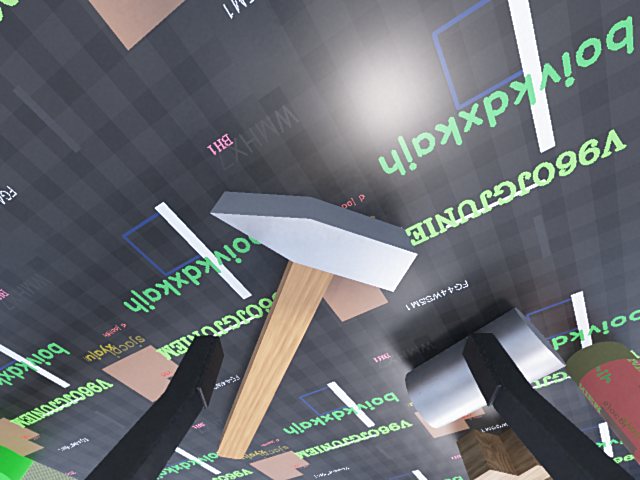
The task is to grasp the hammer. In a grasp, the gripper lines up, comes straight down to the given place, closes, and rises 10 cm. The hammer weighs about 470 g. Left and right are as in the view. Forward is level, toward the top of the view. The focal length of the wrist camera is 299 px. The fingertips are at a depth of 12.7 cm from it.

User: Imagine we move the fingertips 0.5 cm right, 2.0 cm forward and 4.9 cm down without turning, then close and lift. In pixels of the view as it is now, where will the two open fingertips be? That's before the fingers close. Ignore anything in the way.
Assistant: [249, 243] and [444, 242]

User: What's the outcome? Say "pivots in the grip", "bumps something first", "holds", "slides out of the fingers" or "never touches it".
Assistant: holds
